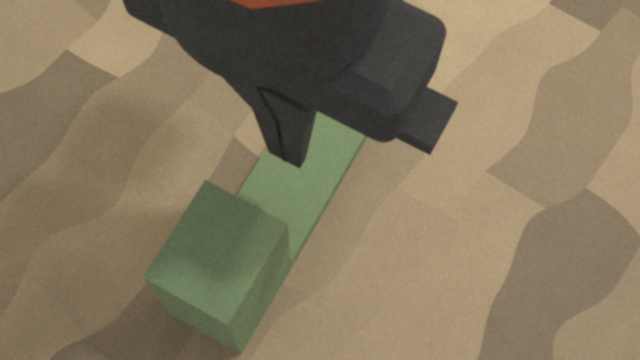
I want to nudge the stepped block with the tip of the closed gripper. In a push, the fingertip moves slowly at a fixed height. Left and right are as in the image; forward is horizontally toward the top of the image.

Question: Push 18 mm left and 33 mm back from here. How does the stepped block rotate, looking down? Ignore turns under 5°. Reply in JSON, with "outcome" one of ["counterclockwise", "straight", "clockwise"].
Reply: {"outcome": "straight"}
